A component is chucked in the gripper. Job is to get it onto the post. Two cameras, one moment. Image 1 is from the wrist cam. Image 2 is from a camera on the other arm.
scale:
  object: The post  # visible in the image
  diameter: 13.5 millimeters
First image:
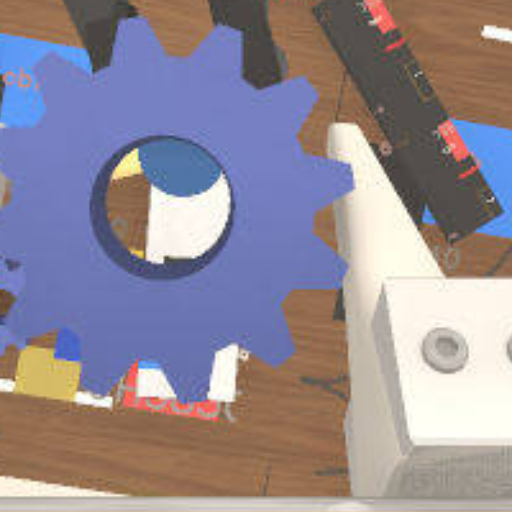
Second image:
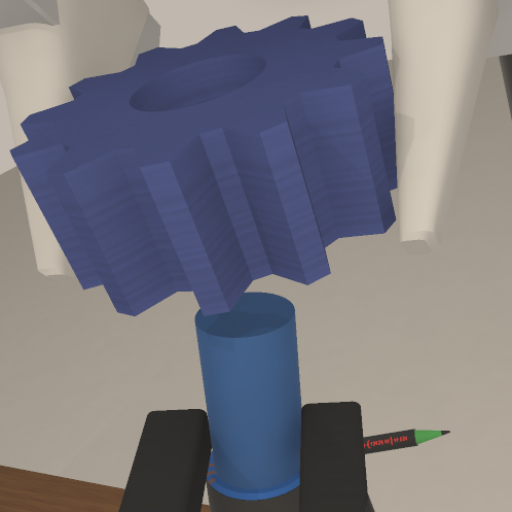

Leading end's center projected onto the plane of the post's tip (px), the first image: [184, 179]
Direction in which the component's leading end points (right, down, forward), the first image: [0.00, 0.07, 1.00]
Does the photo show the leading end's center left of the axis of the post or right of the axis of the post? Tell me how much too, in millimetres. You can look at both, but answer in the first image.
0 mm
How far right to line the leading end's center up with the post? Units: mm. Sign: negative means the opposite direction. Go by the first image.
0
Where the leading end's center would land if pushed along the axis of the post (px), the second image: [252, 300]
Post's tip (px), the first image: [181, 153]
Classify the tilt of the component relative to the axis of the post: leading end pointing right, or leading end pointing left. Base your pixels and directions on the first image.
Left
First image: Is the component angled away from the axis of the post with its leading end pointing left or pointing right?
Left
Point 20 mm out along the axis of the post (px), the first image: [154, 183]
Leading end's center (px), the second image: [243, 210]
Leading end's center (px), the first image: [167, 201]
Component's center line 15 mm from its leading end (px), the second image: [206, 104]
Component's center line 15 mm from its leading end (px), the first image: [163, 206]
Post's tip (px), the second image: [245, 313]
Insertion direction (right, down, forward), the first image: [0.15, -0.14, 0.98]
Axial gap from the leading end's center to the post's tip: 13 mm
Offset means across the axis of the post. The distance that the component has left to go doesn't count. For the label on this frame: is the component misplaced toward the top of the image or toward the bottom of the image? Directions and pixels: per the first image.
Bottom
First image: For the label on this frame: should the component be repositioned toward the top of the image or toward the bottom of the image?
Top
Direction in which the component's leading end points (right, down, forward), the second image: [0.22, 0.80, 0.56]
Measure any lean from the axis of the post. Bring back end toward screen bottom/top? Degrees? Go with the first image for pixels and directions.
Toward screen bottom, 12.2°
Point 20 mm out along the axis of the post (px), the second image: [230, 169]
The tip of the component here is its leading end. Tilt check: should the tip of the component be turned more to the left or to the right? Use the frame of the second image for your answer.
left
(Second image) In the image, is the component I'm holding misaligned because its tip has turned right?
Yes
